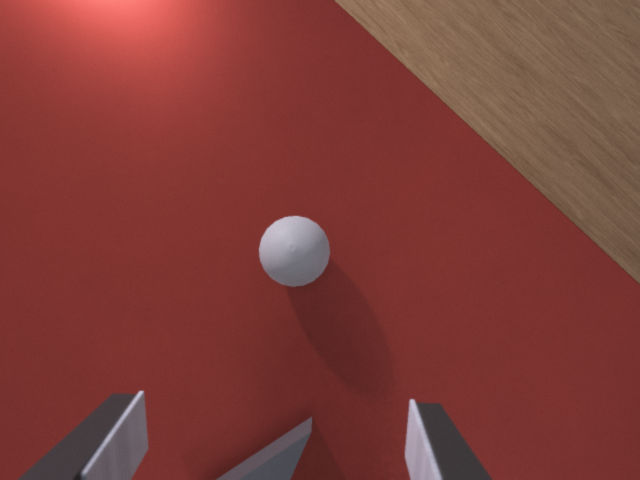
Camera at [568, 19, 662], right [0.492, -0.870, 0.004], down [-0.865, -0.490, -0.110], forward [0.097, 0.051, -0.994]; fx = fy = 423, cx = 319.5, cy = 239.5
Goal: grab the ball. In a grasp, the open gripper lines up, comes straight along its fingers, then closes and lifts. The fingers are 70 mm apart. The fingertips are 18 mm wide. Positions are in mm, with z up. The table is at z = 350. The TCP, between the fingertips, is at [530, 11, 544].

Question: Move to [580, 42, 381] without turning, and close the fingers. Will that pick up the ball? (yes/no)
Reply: yes

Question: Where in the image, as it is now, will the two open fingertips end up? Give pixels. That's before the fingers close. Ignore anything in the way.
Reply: [245, 251] and [350, 255]

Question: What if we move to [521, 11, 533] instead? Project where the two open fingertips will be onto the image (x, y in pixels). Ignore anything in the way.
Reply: [144, 437] and [384, 444]

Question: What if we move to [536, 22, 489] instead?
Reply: [185, 350] and [360, 355]

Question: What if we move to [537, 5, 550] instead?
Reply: [170, 415] and [445, 423]

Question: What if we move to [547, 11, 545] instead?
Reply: [177, 365] and [437, 373]

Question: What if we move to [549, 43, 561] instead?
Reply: [43, 303] and [339, 312]

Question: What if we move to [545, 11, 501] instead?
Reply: [213, 348] and [401, 354]

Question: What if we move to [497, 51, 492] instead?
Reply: [66, 403] and [246, 409]
